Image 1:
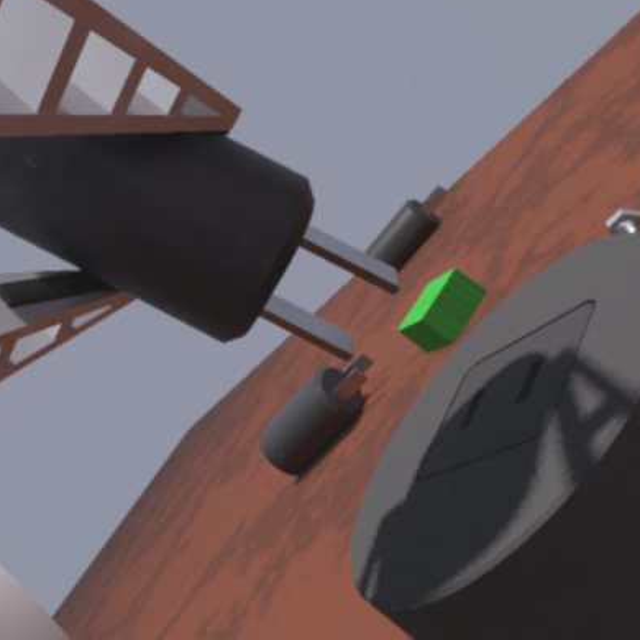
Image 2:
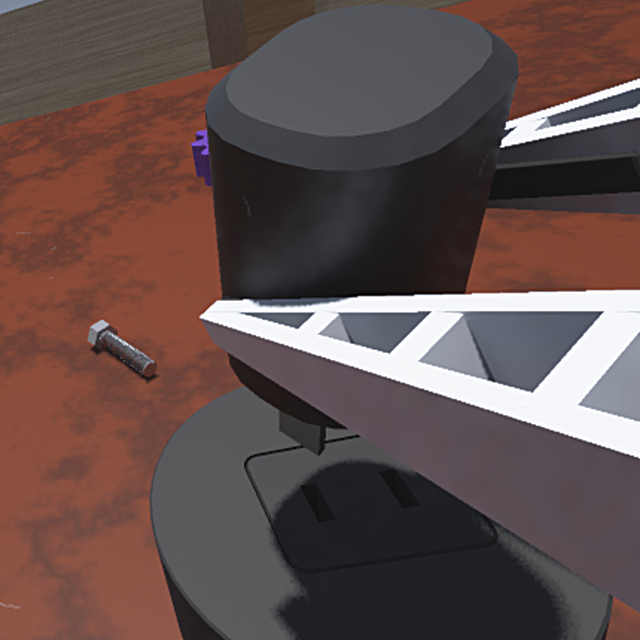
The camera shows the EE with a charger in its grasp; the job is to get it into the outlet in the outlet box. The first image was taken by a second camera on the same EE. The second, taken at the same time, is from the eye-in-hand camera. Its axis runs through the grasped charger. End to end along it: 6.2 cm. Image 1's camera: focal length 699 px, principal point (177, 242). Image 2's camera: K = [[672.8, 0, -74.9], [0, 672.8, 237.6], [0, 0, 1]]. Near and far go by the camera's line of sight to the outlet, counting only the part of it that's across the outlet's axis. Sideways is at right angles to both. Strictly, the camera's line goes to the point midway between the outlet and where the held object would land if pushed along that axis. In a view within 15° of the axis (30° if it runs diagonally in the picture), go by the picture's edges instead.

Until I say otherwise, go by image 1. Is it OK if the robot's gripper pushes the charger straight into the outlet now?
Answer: No. Swing the charger's back end 9 deg toward the top of the picture and 7 deg away from the viewer, pivoting on its leading end. Turn it 34 deg clockwise, as seen from its back end. Move the charger 1.8 mm toward the top of the picture and 3.0 mm toward the viewer. Then push it straight in.

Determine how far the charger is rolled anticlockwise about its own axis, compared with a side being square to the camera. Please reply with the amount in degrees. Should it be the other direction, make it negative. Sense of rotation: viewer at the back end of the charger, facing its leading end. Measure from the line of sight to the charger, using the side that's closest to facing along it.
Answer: -22
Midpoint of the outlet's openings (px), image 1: (499, 395)
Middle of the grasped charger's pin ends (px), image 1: (373, 316)
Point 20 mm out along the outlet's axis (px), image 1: (381, 307)
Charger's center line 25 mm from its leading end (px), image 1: (223, 239)
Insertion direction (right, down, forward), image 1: [0.79, 0.60, -0.13]
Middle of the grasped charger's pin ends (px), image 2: (327, 414)
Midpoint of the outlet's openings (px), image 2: (357, 495)
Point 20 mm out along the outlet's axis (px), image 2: (352, 409)
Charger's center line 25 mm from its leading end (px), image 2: (334, 310)
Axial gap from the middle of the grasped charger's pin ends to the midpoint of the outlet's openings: 19.6 mm
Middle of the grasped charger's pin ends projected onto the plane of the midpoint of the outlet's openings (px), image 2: (334, 497)
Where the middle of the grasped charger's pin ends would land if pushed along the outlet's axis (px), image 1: (485, 400)
